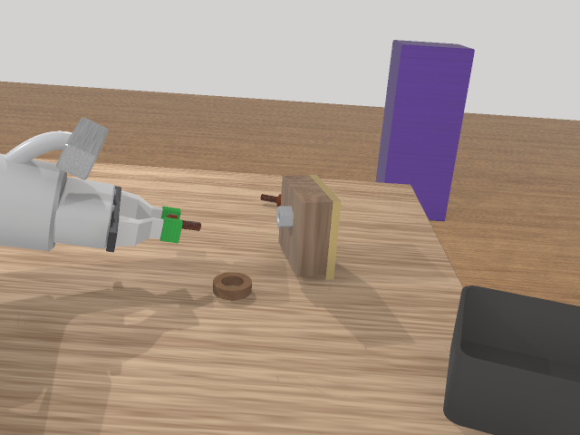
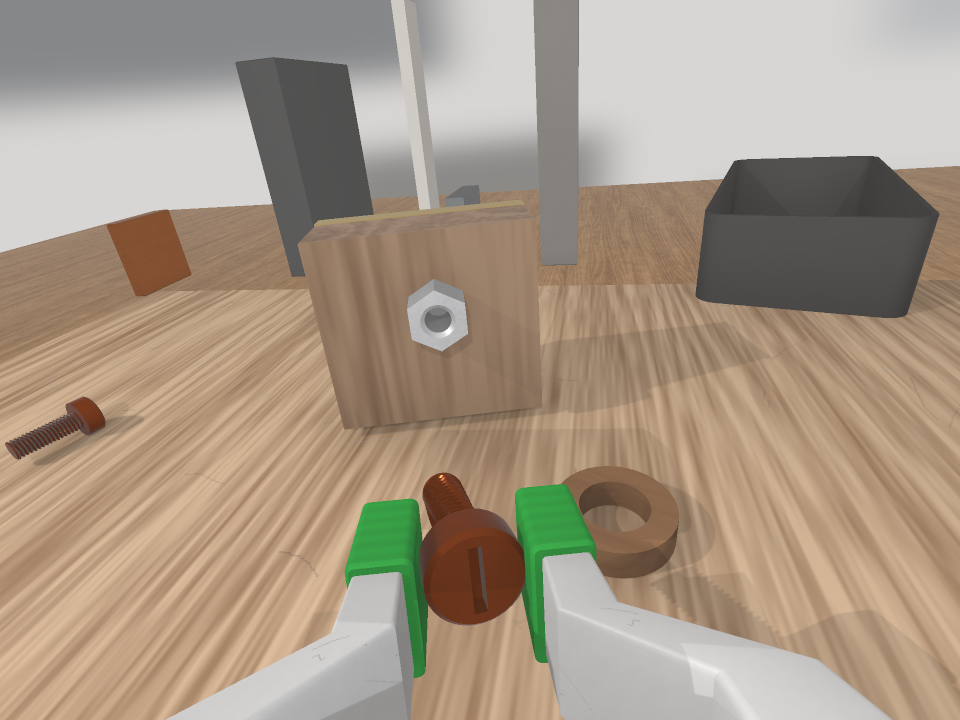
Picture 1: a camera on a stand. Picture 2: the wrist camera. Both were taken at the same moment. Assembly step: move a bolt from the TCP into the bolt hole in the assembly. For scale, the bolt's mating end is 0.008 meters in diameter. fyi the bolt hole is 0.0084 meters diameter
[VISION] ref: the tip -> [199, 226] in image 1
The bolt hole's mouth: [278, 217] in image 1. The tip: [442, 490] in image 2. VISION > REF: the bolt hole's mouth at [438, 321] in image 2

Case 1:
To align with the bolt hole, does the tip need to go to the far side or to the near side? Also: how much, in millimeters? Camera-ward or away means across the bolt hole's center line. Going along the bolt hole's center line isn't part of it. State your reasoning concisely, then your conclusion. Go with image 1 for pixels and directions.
Image 1: tip at [199, 226], bolt hole at [278, 217]
Image 2: tip at [442, 490], bolt hole at [438, 321]
Let g be the gap along the axis, d the offset away from image 1's camera, and s the offset downward in image 1
s ≈ 5.8 mm
In image 1 it looks 68.8 mm out along the axis: 0.97 g + 0.22 d = 68.8
In image 2 it looks 0.2 mm across the axis (right is positive): -0.88 d + 0.48 s = 0.2
Solving: g = 70.3 mm, d = 2.9 mm
Answer: 2.9 mm to the near side
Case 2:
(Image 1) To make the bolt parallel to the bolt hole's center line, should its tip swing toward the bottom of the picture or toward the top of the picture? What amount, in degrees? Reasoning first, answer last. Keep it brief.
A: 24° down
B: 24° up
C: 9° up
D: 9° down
Tip at [199, 226]
10 mm back along its center line: [188, 225]
If it were straight, that would be at [187, 227]
The difference has a component of 1.8 px toward the top of the picture
At about 1.16 px/mm, that's 1.8 / 1.16 = 1.6 mm
Its back end leans asin(1.6 / 10) = 9° that way, so its tip points toward the bottom of the picture
Answer: C
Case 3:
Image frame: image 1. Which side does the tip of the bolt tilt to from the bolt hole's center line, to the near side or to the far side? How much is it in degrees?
16° to the far side
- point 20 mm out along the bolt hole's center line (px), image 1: [256, 217]
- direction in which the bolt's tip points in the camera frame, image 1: [0.86, 0.12, 0.49]
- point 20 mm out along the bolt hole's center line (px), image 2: [438, 349]
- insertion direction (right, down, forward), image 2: [-0.08, -0.45, 0.89]
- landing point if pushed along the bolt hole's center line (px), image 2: [438, 340]
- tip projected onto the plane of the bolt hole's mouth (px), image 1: [277, 223]
